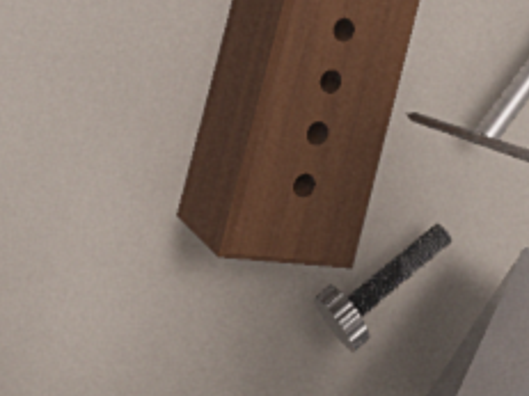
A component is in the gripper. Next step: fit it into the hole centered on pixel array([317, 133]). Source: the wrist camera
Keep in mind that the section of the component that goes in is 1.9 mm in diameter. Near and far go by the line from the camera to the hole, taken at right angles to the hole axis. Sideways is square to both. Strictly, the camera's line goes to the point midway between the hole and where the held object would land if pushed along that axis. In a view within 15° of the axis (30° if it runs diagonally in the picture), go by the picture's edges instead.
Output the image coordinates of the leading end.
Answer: (406, 114)
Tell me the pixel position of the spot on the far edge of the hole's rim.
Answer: (327, 137)
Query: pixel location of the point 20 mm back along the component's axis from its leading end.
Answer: (473, 137)
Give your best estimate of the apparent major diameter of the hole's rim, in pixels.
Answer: 25
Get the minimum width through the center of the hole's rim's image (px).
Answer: 21
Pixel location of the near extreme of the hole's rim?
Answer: (307, 129)
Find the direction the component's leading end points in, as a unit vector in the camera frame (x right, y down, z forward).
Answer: [-0.51, -0.10, 0.86]
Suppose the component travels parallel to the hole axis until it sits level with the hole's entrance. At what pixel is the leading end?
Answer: (383, 106)
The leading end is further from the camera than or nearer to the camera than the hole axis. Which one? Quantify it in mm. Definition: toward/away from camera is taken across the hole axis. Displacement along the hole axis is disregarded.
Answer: 11.3 mm further
